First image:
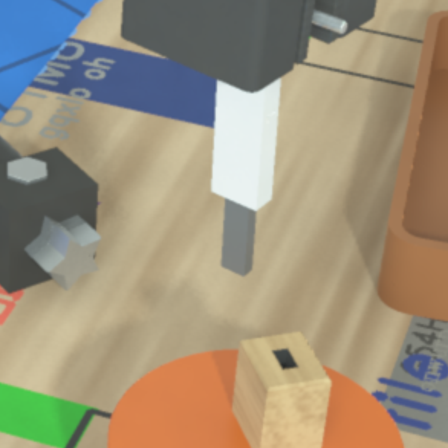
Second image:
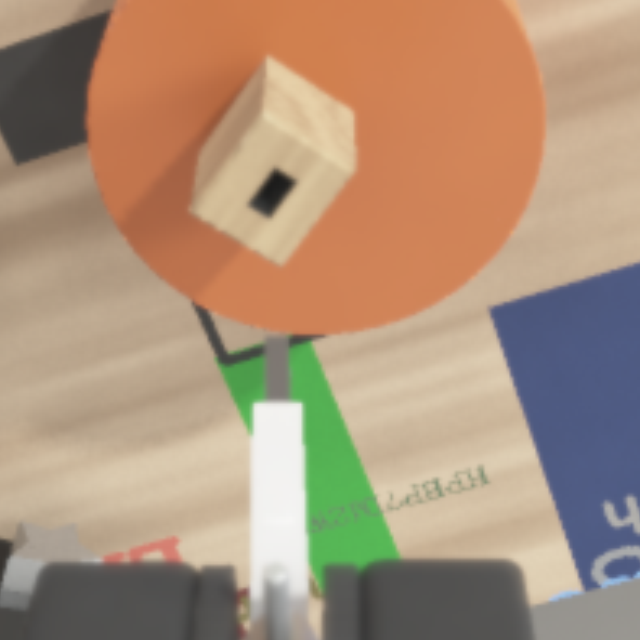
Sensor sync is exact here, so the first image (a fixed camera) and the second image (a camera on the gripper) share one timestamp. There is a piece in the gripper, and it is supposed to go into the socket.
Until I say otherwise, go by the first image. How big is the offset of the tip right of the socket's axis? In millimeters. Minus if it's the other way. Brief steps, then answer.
Tip at (236, 268), socket at (285, 358)
Gap along the axis ≈ 11.5 mm
Pushed straight in, it lands at (229, 333)
Its miss has a component of 58.1 px left
Scale that way ≈ 7.0 px/mm
Offset = 58.1 / 7.0 = 8.3 mm
=> -8.3
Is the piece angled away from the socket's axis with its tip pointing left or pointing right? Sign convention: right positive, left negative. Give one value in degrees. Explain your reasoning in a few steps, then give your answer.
Tip at (236, 268)
20 mm back along its center line: (244, 148)
If it were straight, that would be at (249, 148)
The difference has a component of 4.8 px left
At about 7.49 px/mm, that's 4.8 / 7.49 = 0.6 mm
Its back end leans asin(0.6 / 20) = 2° that way, so its tip points right
=> 2
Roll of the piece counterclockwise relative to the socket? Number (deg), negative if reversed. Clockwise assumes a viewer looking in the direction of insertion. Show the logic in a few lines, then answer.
Across its tip, its midline runs from (225, 263) to (248, 274)
Matched to the socket, that would run from (231, 260) to (241, 276)
So it's rolled about 36° counterclockwise
=> 36
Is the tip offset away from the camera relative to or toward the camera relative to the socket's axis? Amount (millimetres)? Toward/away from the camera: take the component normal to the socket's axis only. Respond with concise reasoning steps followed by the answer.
The first image: tip at (236, 268), socket at (285, 358)
The second image: tip at (277, 355), socket at (272, 193)
Let g be the gap along the axis, d the offset away from the first image's camera, and s the offset to the right in the first image
s ≈ -8.3 mm
In the first image it looks 11.6 mm out along the axis: 0.78 g + 0.62 d + 0.01 s = 11.6
In the second image it looks 1.2 mm across the axis (right is positive): -0.82 d - 0.58 s = 1.2
Solving: g = 11.5 mm, d = 4.4 mm
=> 4.4 mm away
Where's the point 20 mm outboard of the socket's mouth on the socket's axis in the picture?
(300, 244)
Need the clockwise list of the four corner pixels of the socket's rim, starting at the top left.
(272, 350), (287, 348), (298, 367), (282, 369)
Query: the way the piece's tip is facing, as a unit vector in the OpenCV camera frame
[-0.02, 0.80, 0.60]
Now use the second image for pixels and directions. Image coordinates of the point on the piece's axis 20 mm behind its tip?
(279, 503)
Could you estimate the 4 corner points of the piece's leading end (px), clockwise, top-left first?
(264, 335), (288, 334), (290, 374), (266, 375)
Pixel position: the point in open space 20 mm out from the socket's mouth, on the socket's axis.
(265, 307)
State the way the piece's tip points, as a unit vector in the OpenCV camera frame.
[-0.04, -0.54, 0.84]
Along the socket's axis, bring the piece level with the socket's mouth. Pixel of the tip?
(280, 288)
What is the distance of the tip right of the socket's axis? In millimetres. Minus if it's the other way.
1.1
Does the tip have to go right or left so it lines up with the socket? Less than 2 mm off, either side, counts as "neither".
neither
